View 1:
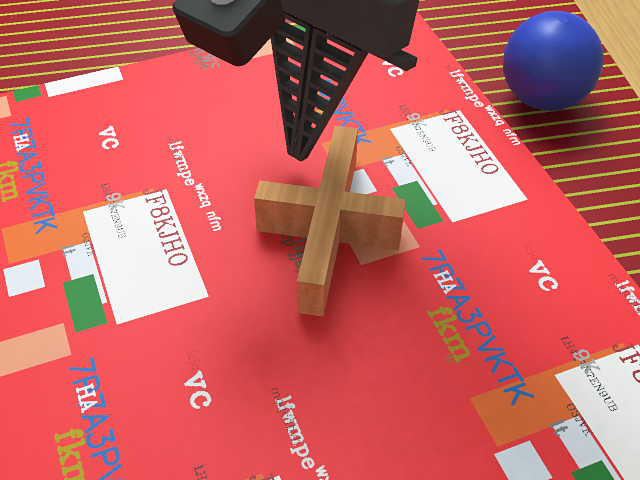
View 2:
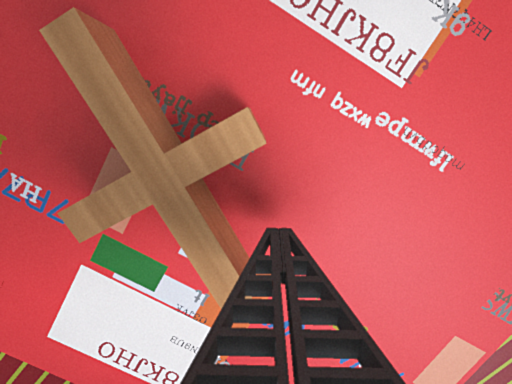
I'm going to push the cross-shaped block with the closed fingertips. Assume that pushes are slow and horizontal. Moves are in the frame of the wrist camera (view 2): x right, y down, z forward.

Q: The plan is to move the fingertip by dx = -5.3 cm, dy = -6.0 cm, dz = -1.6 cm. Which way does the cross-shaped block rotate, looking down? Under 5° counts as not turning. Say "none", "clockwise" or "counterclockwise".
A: counterclockwise

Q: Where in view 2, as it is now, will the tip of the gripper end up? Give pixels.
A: (148, 88)
